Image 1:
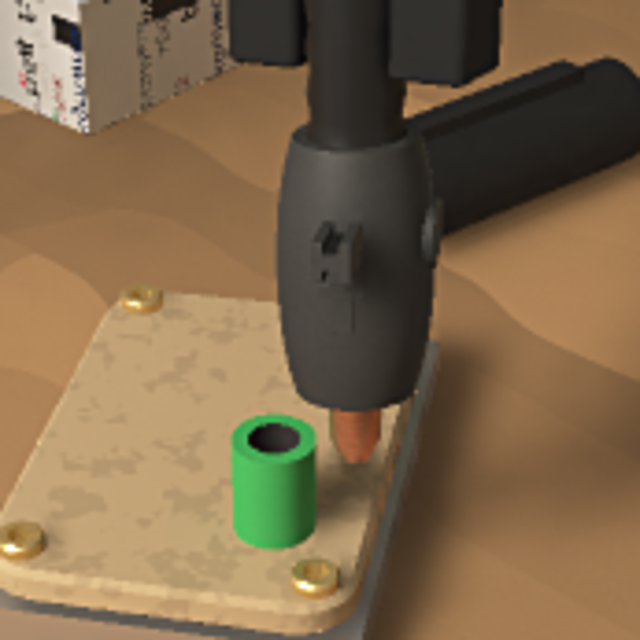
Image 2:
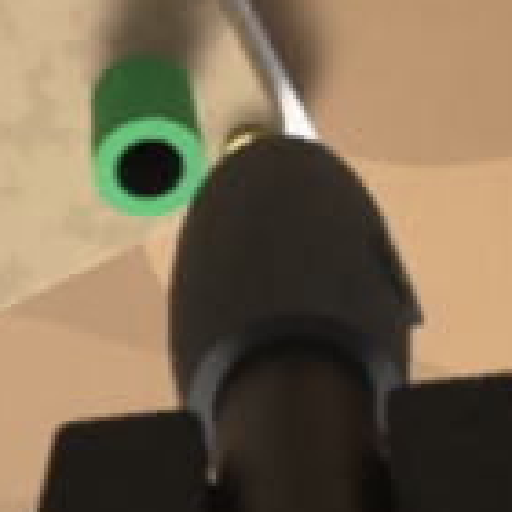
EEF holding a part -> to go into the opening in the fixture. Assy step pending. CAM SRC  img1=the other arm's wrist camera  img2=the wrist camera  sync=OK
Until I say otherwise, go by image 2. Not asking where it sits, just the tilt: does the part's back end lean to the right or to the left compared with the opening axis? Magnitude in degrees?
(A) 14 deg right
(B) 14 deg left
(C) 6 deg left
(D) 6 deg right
C
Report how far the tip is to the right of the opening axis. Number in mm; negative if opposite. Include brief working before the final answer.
Tip at (276, 165), opening at (149, 169)
Gap along the axis ≈ 2.0 mm
Pushed straight in, it lands at (273, 155)
Its miss has a component of 123.9 px to the right
Scale that way ≈ 10.11 px/mm
Offset = 123.9 / 10.11 = 12.3 mm
Final answer: +12.3
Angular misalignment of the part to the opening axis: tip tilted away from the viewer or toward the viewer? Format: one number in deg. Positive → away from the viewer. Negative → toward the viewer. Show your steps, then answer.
Tip at (276, 165)
30 mm back along its center line: (289, 330)
If it were straight, that would be at (335, 371)
The difference has a component of 46.1 px toward the viewer
At about 10.62 px/mm, that's 46.1 / 10.62 = 4.3 mm
Its back end leans asin(4.3 / 30) = 8° that way, so its tip points away from the viewer
Final answer: +8
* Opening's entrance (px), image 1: (273, 438)
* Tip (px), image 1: (355, 456)
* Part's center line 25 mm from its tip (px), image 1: (355, 263)
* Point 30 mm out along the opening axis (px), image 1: (273, 227)
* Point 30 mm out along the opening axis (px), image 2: (172, 375)
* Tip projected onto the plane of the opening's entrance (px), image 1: (354, 469)
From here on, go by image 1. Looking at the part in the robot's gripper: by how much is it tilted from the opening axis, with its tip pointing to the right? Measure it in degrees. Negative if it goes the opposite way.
+1
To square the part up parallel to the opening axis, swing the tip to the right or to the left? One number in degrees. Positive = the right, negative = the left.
-1
